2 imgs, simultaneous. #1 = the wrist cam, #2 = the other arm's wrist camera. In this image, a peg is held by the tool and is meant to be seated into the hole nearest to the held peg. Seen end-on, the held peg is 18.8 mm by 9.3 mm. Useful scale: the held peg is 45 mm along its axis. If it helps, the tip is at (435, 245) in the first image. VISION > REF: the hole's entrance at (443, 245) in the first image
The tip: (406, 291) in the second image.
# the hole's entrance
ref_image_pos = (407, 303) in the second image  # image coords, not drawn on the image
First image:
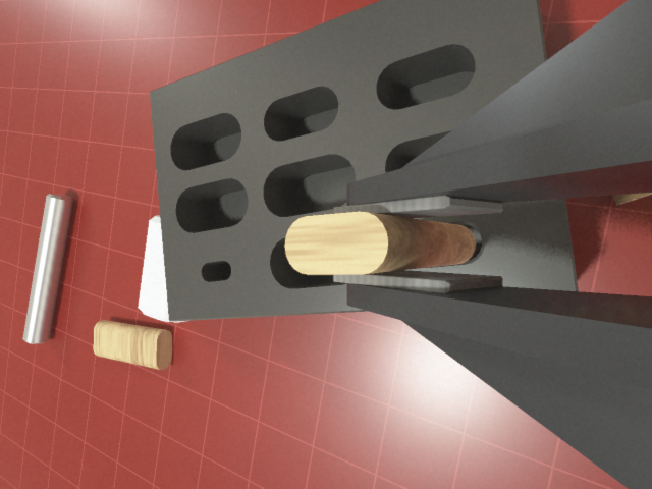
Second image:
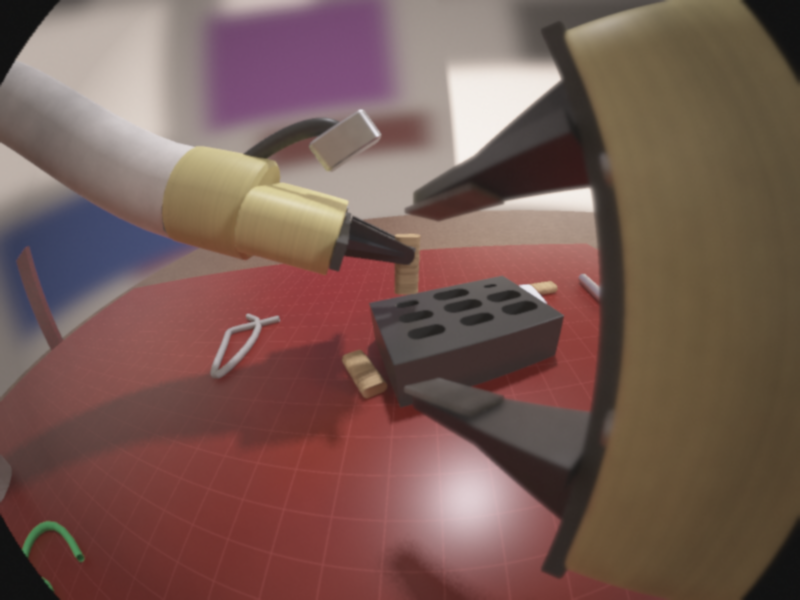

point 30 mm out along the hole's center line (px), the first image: (410, 245)
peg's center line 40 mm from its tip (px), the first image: (350, 244)
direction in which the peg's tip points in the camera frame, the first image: [0.56, 0.00, 0.83]
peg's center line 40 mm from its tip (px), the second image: (407, 242)
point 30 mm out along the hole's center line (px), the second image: (404, 268)
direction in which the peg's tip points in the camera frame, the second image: [-0.02, 0.90, 0.43]
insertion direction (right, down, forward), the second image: [0.10, 0.89, 0.44]
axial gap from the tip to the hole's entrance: 10.5 mm
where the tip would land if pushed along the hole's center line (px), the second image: (407, 303)
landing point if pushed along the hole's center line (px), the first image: (444, 245)
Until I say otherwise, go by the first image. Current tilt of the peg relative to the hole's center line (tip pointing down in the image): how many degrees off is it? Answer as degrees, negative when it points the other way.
0.2
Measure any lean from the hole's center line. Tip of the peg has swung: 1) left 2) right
2
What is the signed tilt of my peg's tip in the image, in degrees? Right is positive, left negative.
6.8°
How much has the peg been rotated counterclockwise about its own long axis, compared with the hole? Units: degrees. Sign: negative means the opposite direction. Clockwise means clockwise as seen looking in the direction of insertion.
-4.7
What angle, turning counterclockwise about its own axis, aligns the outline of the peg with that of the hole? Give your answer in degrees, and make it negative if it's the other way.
4.7
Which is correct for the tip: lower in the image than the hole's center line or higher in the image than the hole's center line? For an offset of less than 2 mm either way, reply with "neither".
neither
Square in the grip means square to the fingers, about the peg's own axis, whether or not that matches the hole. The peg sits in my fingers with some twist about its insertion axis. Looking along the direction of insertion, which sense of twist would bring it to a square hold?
Clockwise
